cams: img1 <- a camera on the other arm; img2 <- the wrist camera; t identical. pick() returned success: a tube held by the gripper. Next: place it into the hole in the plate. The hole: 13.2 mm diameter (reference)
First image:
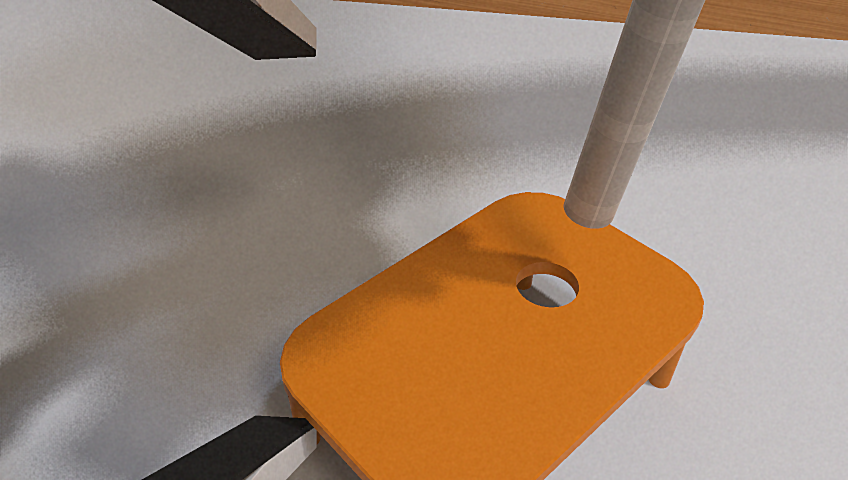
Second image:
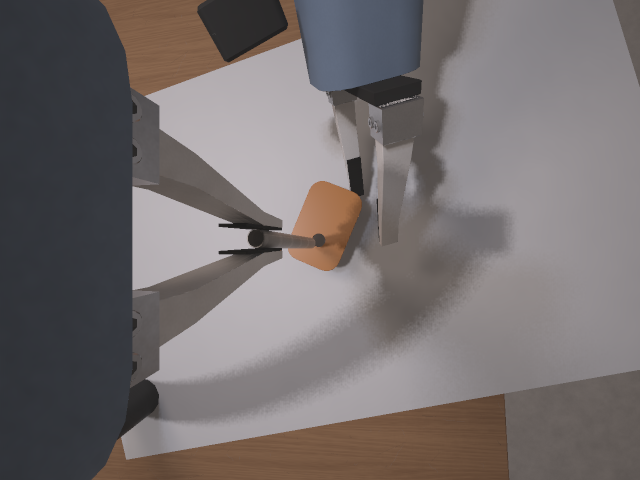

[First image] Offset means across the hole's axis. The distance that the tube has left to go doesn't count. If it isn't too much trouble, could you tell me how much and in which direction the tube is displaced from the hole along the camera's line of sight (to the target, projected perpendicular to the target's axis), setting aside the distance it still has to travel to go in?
1.9 mm away from the camera
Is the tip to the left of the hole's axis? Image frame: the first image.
no
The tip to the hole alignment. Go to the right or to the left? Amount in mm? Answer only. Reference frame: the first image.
left, 5.2 mm
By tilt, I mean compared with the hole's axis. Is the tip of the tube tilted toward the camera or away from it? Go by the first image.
away
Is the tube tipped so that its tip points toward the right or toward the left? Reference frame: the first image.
Its tip points toward the left.
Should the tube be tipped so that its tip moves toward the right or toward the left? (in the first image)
Its tip should move toward the right.
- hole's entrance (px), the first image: (547, 283)
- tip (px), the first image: (588, 210)
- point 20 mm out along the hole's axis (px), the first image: (560, 211)
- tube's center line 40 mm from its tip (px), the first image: (660, 21)
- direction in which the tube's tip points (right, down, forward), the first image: [-0.10, 0.68, 0.73]
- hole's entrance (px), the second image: (318, 240)
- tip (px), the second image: (310, 243)
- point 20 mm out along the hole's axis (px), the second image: (315, 240)
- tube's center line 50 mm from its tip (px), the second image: (290, 241)
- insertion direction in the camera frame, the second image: [0.12, 0.00, 0.99]
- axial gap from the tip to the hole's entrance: 19.9 mm
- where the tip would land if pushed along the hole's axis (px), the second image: (313, 242)
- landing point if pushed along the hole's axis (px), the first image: (573, 282)
